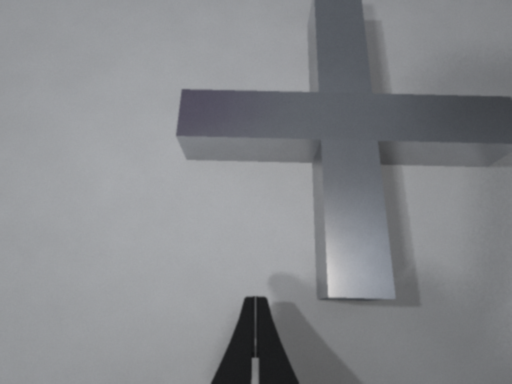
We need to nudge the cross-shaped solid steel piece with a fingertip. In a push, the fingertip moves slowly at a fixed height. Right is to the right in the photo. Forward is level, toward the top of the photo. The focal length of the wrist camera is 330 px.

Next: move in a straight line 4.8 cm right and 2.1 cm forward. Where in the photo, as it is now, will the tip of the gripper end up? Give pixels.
(367, 247)

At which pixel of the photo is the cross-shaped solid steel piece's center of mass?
(340, 129)

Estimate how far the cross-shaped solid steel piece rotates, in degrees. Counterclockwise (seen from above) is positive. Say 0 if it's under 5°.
15

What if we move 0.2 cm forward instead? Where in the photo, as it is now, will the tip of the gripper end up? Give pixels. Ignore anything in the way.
(255, 294)
